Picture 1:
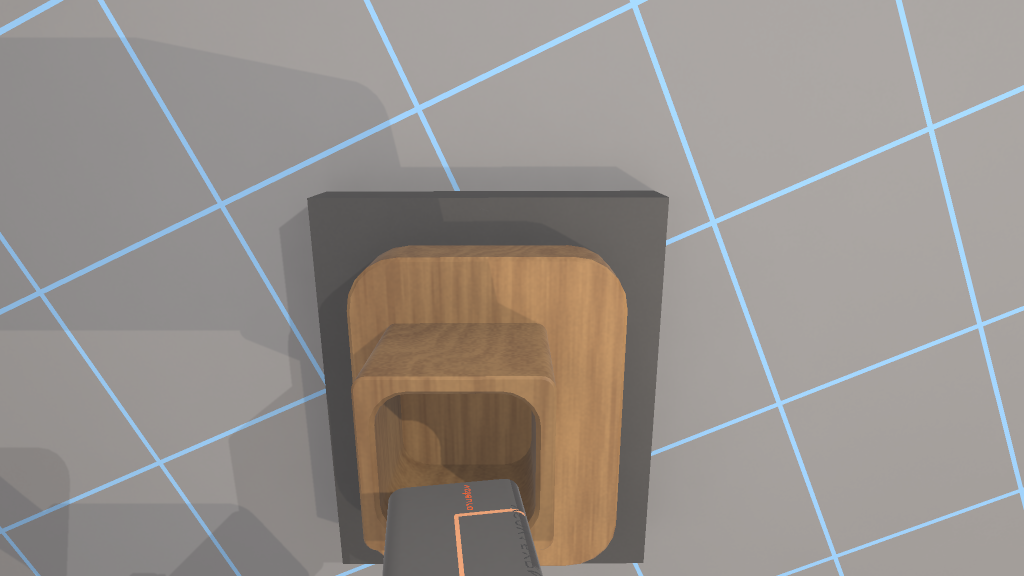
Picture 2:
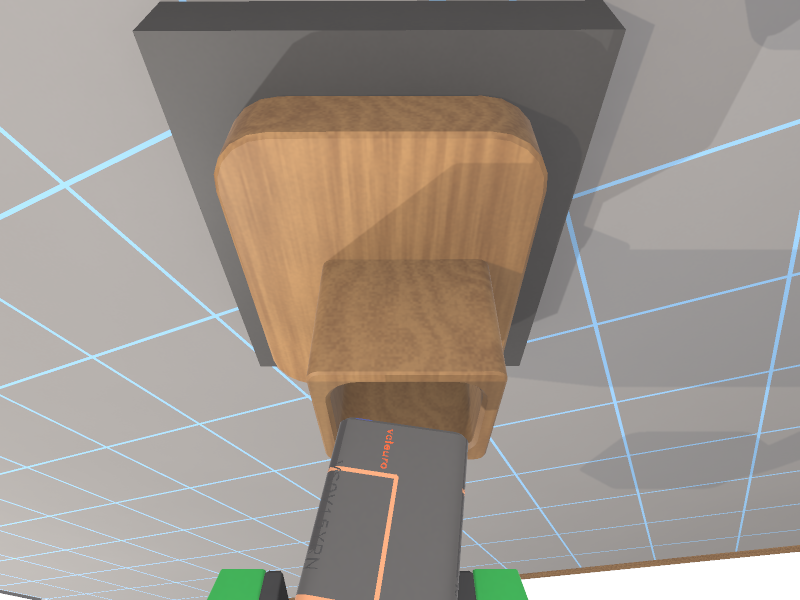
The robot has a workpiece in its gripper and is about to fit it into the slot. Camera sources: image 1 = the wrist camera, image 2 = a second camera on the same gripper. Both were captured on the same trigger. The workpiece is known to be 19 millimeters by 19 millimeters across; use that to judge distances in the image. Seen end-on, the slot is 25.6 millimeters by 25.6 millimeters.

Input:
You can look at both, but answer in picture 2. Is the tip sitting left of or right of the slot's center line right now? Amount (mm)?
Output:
0 mm
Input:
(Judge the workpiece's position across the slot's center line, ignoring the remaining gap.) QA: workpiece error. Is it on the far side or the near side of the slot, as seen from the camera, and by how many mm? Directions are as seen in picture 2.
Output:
Near side, 6 mm
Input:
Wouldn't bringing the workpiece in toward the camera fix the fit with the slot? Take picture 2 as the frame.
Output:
No
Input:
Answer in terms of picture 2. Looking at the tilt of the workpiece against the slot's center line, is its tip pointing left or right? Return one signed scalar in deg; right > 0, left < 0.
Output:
9
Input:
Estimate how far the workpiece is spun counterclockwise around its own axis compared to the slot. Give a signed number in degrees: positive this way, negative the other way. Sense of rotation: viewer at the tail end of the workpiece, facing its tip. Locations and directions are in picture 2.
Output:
0
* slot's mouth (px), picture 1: (456, 468)
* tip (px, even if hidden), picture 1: (455, 536)
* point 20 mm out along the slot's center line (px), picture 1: (441, 558)
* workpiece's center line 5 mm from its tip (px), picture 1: (457, 560)
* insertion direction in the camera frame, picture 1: [0.00, -0.27, 0.96]
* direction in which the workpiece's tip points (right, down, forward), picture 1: [-0.15, -0.26, 0.95]
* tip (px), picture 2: (403, 450)
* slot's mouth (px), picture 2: (406, 422)
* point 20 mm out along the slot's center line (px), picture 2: (407, 543)
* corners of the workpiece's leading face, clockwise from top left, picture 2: (343, 416), (465, 433), (455, 480), (352, 465)
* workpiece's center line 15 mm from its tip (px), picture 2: (387, 553)
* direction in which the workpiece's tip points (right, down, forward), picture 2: [0.15, -0.75, 0.65]
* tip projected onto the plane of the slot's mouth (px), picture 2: (403, 405)
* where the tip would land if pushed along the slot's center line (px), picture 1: (460, 502)
